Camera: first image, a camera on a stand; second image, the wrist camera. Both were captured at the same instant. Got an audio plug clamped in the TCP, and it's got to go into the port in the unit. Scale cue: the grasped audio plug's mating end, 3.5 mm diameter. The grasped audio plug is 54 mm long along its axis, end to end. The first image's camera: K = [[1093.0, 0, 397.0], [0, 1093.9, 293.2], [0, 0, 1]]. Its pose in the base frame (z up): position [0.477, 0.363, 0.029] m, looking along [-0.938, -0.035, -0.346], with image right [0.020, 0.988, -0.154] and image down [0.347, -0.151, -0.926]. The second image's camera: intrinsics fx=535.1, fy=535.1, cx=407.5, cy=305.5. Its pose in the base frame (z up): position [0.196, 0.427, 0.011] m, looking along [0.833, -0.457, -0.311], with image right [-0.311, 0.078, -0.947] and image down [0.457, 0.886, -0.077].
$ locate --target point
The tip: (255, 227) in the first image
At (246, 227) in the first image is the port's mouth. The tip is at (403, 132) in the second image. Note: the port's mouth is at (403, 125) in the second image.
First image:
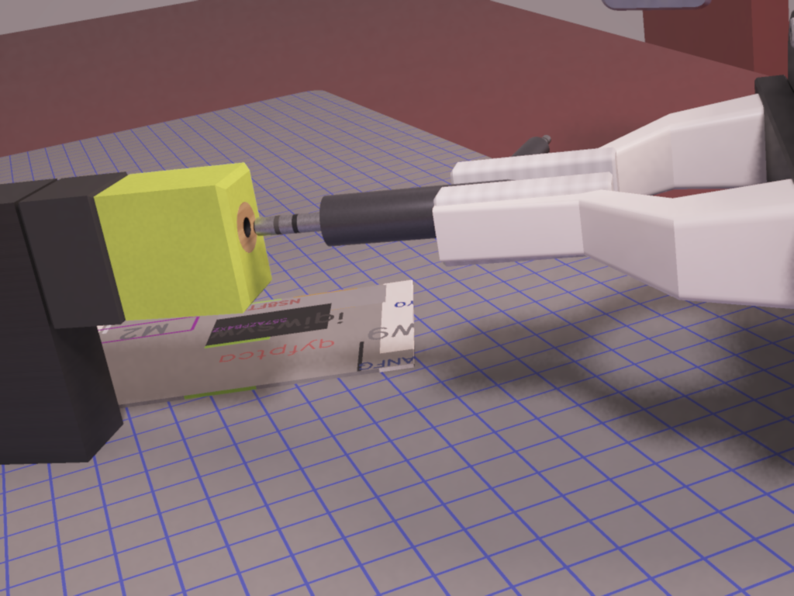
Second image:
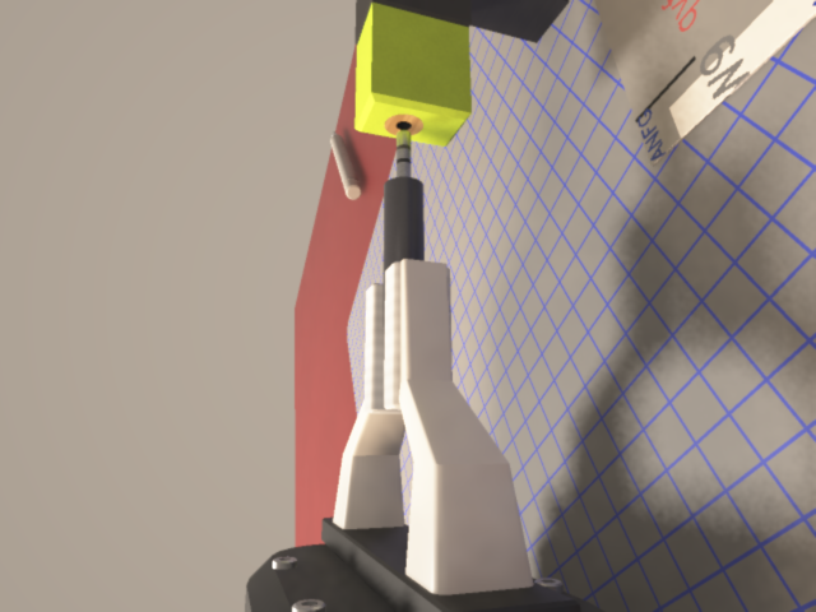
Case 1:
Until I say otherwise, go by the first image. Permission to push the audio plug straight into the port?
Yes. It's lined up and straight, so slide it straight in.
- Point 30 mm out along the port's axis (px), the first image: (403, 213)
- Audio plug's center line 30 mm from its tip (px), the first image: (413, 213)
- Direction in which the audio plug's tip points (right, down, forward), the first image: [-0.96, 0.06, 0.25]
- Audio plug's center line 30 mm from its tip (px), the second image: (404, 251)
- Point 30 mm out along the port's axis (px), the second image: (403, 243)
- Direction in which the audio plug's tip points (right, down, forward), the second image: [0.00, -0.97, 0.25]
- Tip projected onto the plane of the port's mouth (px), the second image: (403, 126)
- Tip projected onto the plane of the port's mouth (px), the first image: (246, 227)
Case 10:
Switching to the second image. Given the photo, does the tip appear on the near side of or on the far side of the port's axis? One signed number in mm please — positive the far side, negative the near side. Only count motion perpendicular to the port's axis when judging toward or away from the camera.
+0.2
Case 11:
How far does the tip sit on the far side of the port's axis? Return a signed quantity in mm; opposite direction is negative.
+0.2
